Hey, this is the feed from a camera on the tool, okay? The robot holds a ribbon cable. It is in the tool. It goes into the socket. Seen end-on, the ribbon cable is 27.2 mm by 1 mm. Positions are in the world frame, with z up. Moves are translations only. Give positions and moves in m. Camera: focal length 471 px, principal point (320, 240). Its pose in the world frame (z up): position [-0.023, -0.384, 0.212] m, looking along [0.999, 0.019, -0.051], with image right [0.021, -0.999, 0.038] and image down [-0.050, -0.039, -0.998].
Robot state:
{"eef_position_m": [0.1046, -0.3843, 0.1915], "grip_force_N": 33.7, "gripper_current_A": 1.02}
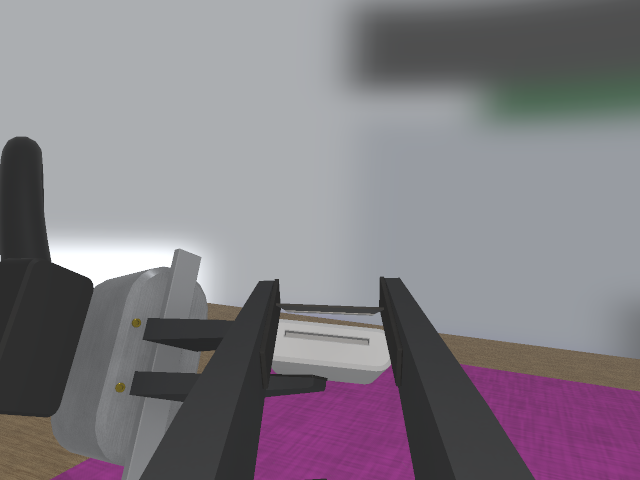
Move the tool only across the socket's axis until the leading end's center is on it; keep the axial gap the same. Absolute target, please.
[0.1019, -0.3835, 0.1856]

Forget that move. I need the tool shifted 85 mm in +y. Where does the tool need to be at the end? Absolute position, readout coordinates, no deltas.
[0.1046, -0.2993, 0.1915]
